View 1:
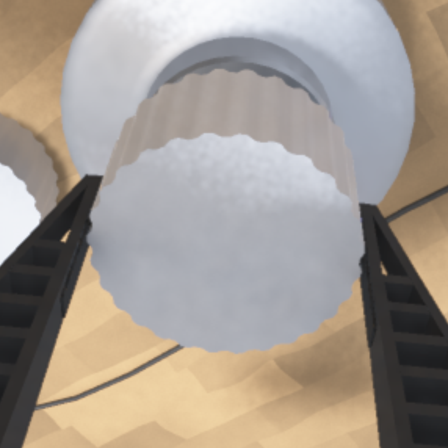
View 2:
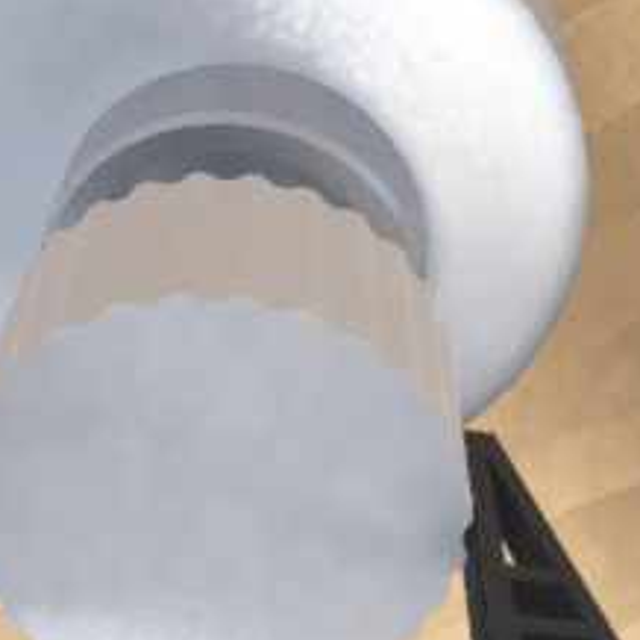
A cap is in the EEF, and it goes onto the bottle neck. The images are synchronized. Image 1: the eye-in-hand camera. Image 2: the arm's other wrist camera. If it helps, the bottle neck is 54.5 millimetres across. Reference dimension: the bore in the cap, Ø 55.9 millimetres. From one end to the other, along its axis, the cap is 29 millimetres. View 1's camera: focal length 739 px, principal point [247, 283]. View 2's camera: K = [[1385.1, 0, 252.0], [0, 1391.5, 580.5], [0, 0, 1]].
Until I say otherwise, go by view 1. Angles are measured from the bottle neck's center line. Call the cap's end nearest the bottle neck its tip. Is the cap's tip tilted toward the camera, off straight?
Yes.

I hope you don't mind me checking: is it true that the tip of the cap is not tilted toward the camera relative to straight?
No

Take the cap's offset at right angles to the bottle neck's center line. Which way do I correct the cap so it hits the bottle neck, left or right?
right

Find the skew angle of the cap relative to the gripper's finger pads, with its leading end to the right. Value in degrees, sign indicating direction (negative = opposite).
0

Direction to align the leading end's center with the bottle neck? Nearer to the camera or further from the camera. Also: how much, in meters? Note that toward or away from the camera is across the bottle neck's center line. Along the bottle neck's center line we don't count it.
0.002 m further

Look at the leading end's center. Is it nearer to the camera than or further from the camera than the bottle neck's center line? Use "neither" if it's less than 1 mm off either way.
Nearer
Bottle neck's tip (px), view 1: [237, 157]
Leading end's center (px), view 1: [232, 183]
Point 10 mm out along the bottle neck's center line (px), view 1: [236, 175]
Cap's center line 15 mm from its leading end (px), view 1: [229, 218]
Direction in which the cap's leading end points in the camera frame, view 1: [0.04, -0.64, 0.76]
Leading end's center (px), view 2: [225, 390]
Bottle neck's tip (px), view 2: [230, 302]
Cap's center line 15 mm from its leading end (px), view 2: [218, 456]
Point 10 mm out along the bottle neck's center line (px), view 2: [223, 343]
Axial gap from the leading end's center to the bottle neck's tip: 0.018 m
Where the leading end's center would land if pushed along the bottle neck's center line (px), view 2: [237, 314]
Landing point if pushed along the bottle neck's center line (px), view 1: [233, 151]

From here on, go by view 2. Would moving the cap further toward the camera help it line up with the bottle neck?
Yes

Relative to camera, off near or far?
Far

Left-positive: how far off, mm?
-1 mm

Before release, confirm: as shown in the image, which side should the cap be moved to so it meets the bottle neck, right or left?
Left
